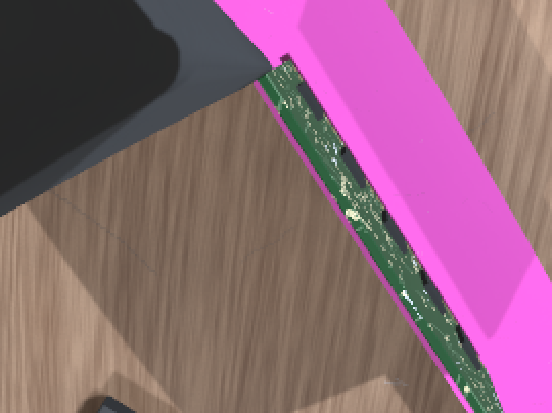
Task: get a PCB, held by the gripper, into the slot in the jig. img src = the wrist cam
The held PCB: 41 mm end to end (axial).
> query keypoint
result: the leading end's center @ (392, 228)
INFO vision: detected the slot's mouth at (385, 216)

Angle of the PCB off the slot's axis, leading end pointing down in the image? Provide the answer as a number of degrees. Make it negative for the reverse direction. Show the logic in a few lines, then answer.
Leading end at (392, 228)
30 mm back along its center line: (404, 280)
If it were straight, that would be at (409, 274)
The difference has a component of 5.8 px down in the image
At about 5.87 px/mm, that's 5.8 / 5.87 = 1.0 mm
Its back end leans asin(1.0 / 30) = 2° that way, so its leading end points up in the image
So: -2
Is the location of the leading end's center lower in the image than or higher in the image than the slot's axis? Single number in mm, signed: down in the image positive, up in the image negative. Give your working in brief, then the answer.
Leading end at (392, 228), slot at (385, 216)
Gap along the axis ≈ 6.9 mm
Pushed straight in, it lands at (390, 220)
Its miss has a component of 4.1 px down in the image
Scale that way ≈ 4.59 px/mm
Offset = 4.1 / 4.59 = 0.9 mm
So: 0.9
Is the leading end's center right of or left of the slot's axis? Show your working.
Leading end at (392, 228), slot at (385, 216)
Gap along the axis ≈ 6.9 mm
Pushed straight in, it lands at (390, 220)
Its miss has a component of 4.9 px right
Scale that way ≈ 4.71 px/mm
Offset = 4.9 / 4.71 = 1.0 mm
So: right
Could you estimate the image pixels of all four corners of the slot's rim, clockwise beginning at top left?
(282, 63), (291, 57), (476, 351), (468, 356)
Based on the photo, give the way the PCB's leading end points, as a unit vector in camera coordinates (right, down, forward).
[-0.02, -0.21, 0.98]
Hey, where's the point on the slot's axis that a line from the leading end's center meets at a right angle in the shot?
(387, 224)
